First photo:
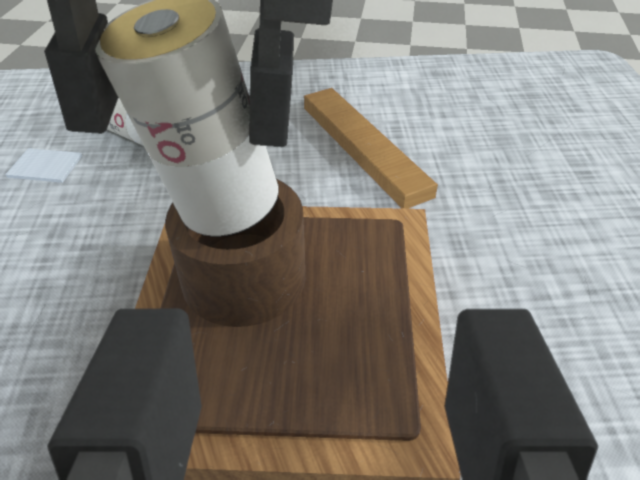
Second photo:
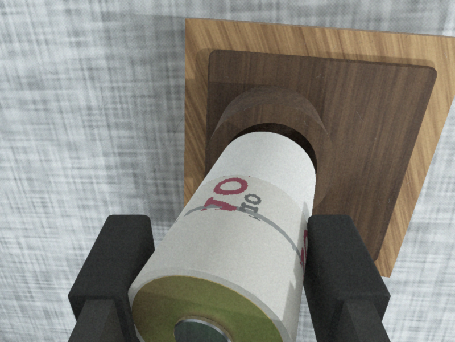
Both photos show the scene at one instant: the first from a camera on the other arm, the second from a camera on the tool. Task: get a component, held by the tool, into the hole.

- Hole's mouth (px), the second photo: [268, 168]
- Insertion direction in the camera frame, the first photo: [0.00, 0.71, 0.70]
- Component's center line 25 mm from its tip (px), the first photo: [204, 138]
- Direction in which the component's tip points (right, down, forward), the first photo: [0.17, 0.65, 0.74]
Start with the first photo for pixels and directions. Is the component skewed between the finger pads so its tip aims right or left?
Right
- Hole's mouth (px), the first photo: [234, 214]
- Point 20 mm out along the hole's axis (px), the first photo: [227, 166]
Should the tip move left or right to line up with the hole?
Right
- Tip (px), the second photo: [265, 177]
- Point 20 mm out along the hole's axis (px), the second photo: [268, 196]
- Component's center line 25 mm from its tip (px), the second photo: [248, 221]
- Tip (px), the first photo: [229, 198]
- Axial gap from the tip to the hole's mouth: 7.0 mm
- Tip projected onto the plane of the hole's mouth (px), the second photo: [265, 168]
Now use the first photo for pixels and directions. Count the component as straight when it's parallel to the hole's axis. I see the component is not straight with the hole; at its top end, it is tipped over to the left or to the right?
It is tipped to the left.
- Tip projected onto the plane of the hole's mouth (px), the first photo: [231, 214]
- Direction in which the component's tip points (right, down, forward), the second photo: [0.28, -0.47, 0.84]
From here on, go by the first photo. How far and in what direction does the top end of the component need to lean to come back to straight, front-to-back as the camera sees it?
2° away from the camera
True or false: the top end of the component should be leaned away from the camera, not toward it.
True
